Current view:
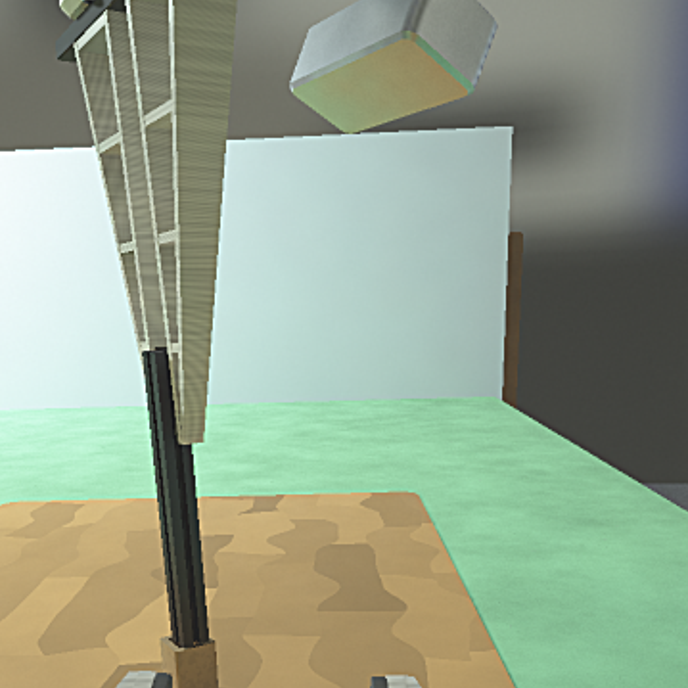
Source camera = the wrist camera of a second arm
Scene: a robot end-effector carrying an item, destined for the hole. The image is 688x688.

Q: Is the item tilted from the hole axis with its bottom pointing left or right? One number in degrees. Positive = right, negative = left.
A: 1
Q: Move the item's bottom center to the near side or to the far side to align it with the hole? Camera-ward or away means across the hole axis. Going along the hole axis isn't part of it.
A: Far side
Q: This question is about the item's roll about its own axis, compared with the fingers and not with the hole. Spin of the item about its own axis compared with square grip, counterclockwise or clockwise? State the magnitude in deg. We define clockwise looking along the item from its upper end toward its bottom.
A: Unclear from this view: probably between 3 deg clockwise and 29 deg counterclockwise. A closer look or another angle would help.
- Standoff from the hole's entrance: 1 mm
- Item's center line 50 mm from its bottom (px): (177, 505)
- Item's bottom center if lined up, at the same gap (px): (187, 636)
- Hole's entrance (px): (187, 640)
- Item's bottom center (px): (190, 640)
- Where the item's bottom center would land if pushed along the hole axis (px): (191, 643)
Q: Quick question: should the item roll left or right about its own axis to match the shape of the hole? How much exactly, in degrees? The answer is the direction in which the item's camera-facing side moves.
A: Can't tell exactly from this view: probably between 29 deg left and 3 deg right. A closer look or another angle would help.
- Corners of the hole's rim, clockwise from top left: (167, 638), (195, 632), (207, 641), (179, 648)
